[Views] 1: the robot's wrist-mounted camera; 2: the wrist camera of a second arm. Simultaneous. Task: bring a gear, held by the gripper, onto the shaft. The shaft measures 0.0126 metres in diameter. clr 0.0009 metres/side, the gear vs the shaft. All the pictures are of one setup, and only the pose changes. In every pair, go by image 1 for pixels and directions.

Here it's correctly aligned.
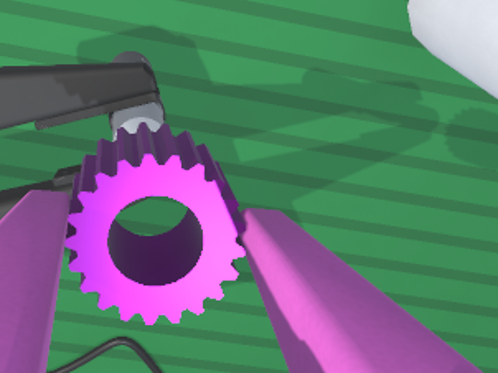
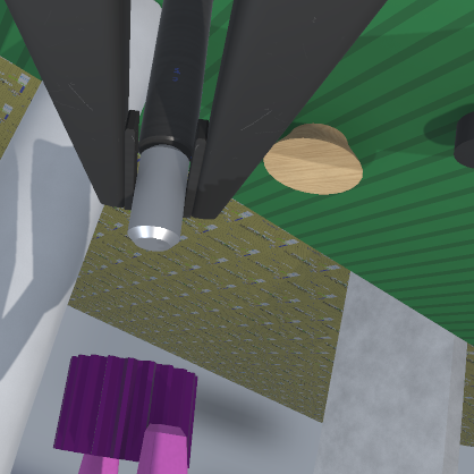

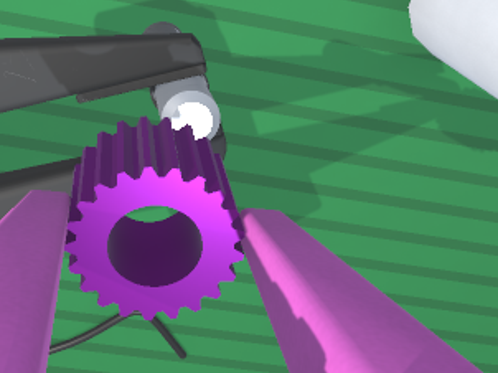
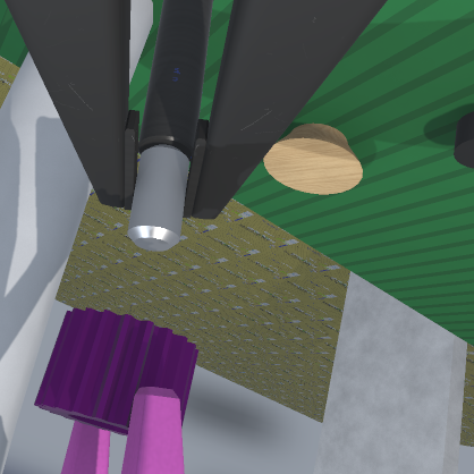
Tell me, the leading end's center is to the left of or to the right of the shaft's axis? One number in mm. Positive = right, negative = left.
-10.9
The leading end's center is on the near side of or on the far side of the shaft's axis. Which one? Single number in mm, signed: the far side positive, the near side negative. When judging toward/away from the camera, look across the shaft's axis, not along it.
1.6
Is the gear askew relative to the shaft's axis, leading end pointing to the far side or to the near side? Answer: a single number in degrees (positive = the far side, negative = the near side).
-7.1
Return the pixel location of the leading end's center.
(149, 186)
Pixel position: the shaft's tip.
(191, 122)

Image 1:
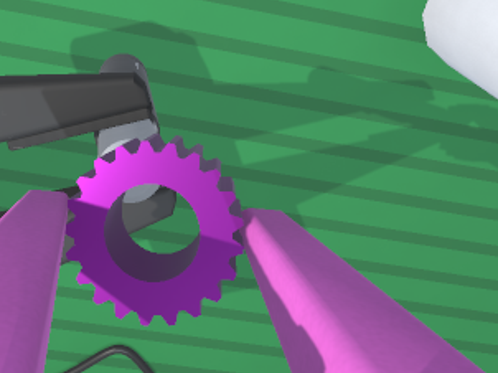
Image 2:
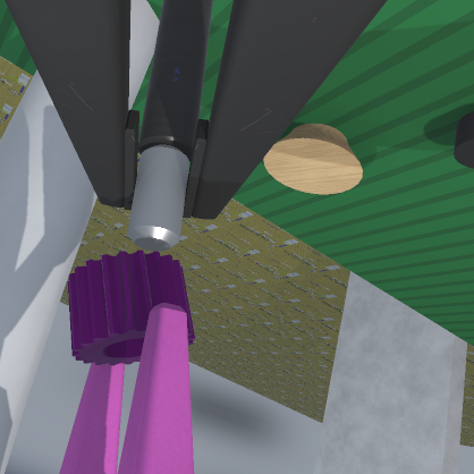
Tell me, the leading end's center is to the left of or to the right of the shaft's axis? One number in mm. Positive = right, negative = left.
4.8
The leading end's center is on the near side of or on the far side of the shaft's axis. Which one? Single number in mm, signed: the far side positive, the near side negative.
4.7
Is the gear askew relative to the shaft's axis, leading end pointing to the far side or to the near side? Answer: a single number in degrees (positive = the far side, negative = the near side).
14.7
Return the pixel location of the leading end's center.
(162, 211)
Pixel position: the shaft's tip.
(130, 175)

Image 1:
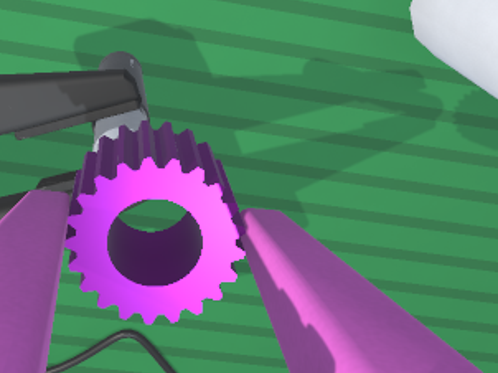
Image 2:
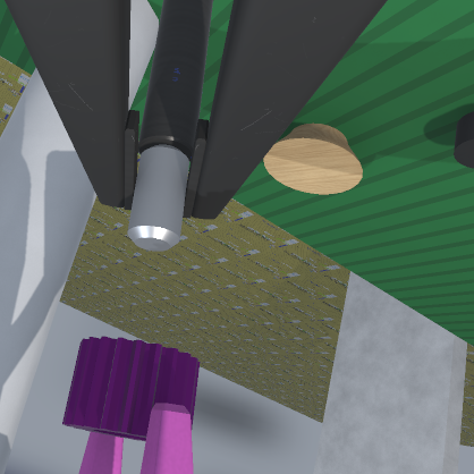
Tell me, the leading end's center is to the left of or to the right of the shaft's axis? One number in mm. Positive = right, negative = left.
5.2
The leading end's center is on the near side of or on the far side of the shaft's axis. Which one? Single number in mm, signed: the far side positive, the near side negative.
-1.9
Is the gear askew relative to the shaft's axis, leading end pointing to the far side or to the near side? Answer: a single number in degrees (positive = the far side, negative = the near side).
-1.8
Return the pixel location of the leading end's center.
(150, 193)
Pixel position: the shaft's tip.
(121, 158)

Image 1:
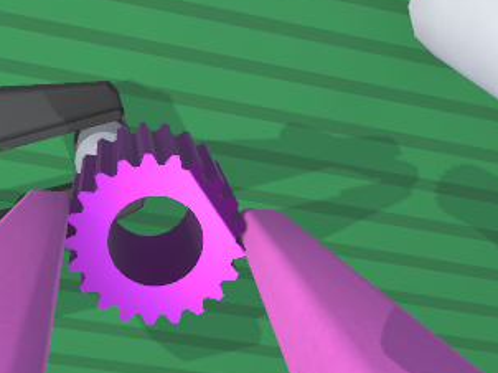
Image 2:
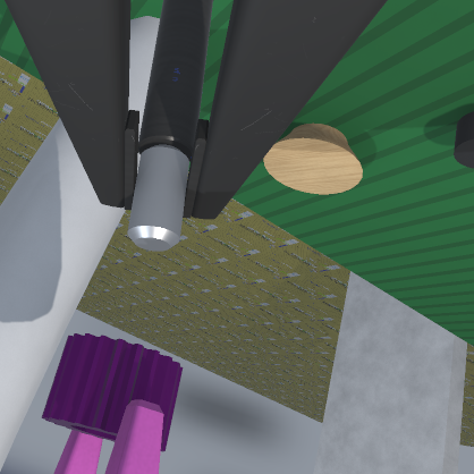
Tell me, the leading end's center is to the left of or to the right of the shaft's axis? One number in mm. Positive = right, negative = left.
7.5
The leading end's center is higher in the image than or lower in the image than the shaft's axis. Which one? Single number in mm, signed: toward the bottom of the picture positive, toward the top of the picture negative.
0.8
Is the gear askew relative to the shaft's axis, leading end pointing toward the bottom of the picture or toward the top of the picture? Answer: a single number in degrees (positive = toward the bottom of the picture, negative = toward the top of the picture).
-6.7
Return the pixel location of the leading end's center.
(149, 197)
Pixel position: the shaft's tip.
(104, 162)
